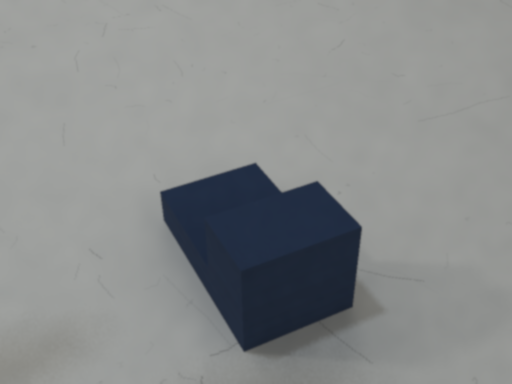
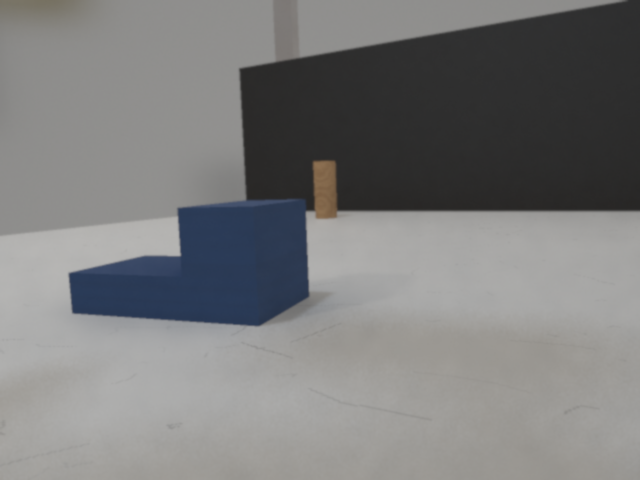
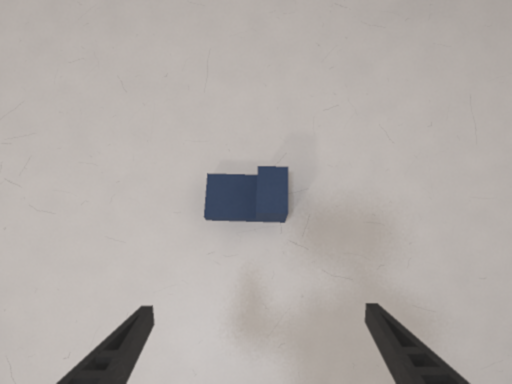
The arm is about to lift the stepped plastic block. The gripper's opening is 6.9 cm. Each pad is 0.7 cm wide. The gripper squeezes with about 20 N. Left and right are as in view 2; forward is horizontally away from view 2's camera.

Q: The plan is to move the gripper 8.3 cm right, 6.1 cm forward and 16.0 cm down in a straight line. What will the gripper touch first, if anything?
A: The stepped plastic block
